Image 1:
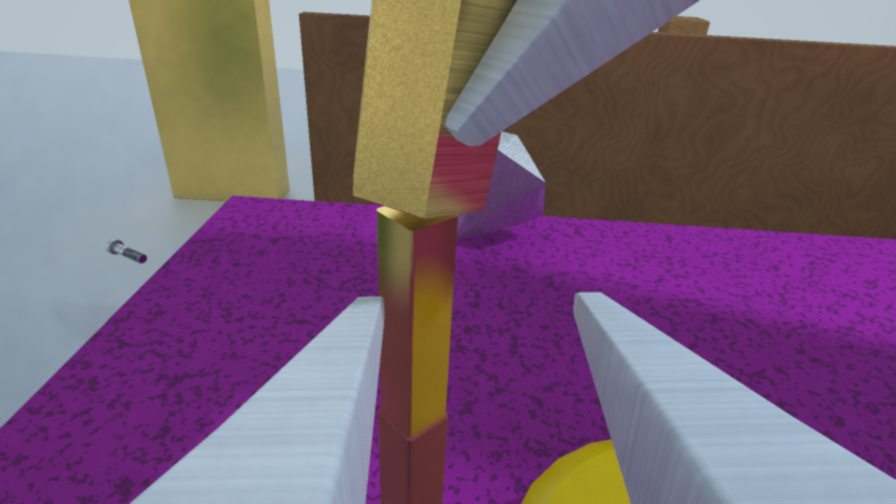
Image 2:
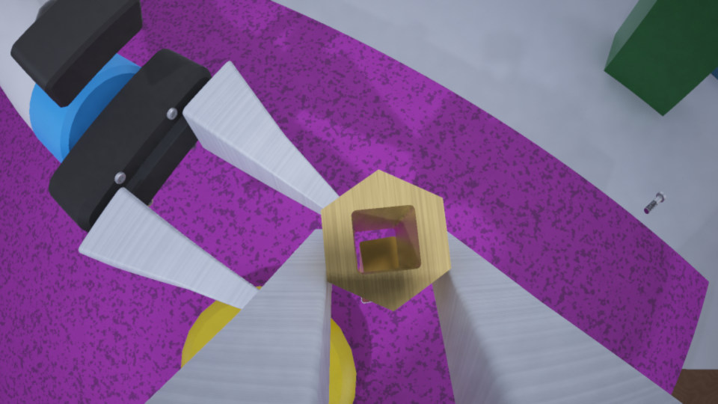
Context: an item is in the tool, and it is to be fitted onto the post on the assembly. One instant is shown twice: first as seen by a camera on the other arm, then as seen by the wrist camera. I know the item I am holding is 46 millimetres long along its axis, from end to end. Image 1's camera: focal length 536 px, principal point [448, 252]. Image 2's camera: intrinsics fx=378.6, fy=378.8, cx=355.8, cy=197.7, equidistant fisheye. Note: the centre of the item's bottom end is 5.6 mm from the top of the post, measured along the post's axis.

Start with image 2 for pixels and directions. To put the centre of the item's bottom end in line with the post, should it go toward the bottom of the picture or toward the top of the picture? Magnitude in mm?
1.2 mm down
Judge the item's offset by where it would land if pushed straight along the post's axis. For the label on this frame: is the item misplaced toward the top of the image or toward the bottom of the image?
Top
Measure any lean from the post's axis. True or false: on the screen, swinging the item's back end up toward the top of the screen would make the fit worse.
False
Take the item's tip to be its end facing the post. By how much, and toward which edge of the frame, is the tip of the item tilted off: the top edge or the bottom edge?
9° toward the top edge
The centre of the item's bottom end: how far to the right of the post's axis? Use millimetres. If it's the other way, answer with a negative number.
-1.5
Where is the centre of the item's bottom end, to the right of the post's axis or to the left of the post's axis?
left
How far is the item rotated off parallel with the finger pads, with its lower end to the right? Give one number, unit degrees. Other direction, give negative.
1
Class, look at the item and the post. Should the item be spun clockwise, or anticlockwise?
anticlockwise
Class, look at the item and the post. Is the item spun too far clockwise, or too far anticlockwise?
clockwise
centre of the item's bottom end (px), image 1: [416, 191]
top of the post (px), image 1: [417, 212]
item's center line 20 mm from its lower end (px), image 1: [432, 90]
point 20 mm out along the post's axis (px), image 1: [419, 117]
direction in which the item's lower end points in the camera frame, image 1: [-0.17, 0.89, 0.42]
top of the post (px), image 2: [380, 257]
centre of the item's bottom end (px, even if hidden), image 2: [376, 250]
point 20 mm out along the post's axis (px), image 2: [384, 244]
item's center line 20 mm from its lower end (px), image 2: [379, 246]
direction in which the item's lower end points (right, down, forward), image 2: [0.01, 0.18, 0.98]
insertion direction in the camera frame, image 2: [0.01, 0.33, 0.94]
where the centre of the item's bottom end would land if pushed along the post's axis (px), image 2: [376, 253]
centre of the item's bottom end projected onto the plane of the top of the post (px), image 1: [416, 216]
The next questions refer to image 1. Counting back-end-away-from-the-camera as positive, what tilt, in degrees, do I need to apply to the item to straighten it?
-4 degrees
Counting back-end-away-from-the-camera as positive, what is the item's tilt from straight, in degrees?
4 degrees
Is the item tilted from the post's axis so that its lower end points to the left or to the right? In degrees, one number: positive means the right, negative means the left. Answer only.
-8
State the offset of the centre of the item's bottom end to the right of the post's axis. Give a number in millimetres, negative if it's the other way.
-0.3
